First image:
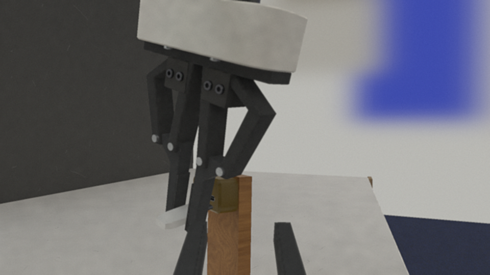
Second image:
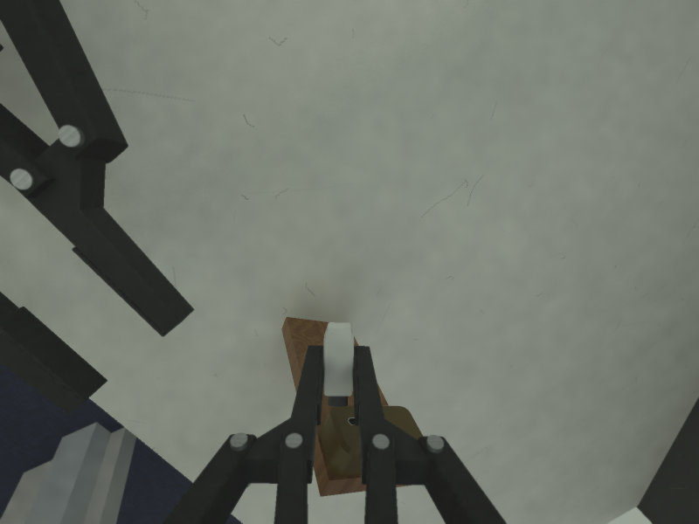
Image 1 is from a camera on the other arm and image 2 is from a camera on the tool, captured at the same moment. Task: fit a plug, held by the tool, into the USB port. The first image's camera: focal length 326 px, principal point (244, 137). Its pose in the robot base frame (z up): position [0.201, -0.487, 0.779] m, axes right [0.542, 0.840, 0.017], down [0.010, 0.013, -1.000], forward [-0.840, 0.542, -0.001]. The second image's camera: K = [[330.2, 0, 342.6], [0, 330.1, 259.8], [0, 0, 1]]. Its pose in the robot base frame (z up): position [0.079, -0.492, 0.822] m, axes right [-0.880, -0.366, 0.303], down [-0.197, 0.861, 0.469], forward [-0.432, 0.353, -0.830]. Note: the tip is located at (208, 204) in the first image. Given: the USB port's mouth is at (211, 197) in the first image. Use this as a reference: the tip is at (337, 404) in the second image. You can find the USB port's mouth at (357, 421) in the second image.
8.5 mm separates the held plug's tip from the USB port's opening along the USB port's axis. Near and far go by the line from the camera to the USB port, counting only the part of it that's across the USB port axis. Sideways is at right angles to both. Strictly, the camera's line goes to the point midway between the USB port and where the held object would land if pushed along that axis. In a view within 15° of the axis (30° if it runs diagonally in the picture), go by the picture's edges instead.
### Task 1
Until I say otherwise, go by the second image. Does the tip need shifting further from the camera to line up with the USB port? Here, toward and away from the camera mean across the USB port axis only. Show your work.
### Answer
The second image: tip at (337, 404), USB port at (357, 421)
The first image: tip at (208, 204), USB port at (211, 197)
Let g be the gap along the axis, d the offset away from the second image's camera, and s the offset to the right in the second image
s ≈ -10.8 mm
In the second image it looks 1.0 mm out along the axis: 0.73 g + 0.68 d + 0.03 s = 1.0
In the first image it looks 4.4 mm across the axis (down is positive): 0.6 d - 0.8 s = 4.4
Solving: g = 8.4 mm, d = -7.1 mm
So: Yes

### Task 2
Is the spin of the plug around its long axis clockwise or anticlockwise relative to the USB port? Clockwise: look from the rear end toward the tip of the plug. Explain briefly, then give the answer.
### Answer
Across its tip, its midline runs from (328, 404) to (347, 404)
Matched to the USB port, that would run from (328, 406) to (347, 402)
So it's rolled about 19° clockwise
So: Clockwise

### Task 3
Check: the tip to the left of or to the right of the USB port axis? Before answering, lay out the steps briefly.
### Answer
Tip at (337, 404), USB port at (357, 421)
Gap along the axis ≈ 8.5 mm
Pushed straight in, it lands at (330, 418)
Its miss has a component of 25.5 px to the left
Scale that way ≈ 2.36 px/mm
Offset = 25.5 / 2.36 = 10.8 mm
So: Left

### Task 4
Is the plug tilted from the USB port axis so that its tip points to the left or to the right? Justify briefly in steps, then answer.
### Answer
Tip at (337, 404)
30 mm back along its center line: (338, 345)
If it were straight, that would be at (365, 349)
The difference has a component of 25.3 px to the left
At about 2.6 px/mm, that's 25.3 / 2.6 = 9.7 mm
Its rear end leans asin(9.7 / 30) = 19° that way, so its tip points to the right
So: Right
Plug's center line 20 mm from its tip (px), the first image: (185, 213)
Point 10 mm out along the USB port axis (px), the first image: (198, 199)
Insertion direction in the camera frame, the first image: [0.84, 0.01, 0.54]
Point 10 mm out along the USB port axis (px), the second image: (366, 405)
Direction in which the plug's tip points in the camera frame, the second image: [-0.02, 0.93, 0.37]
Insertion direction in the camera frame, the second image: [-0.37, 0.86, 0.35]
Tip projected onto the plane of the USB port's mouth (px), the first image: (220, 203)
